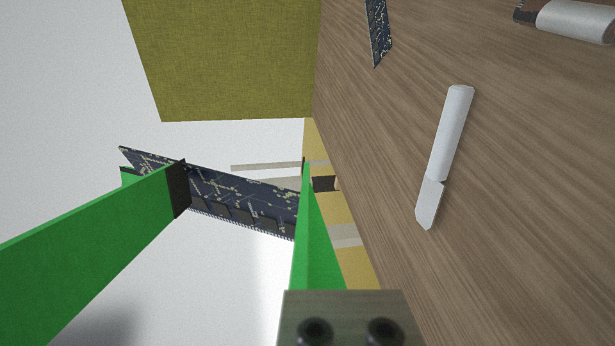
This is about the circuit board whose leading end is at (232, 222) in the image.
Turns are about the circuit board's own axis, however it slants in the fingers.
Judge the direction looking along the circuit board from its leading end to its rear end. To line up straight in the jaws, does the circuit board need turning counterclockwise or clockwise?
Clockwise

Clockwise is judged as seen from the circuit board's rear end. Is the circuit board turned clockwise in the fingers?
Yes

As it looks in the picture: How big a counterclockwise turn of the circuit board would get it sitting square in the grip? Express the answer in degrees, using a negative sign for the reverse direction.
+18
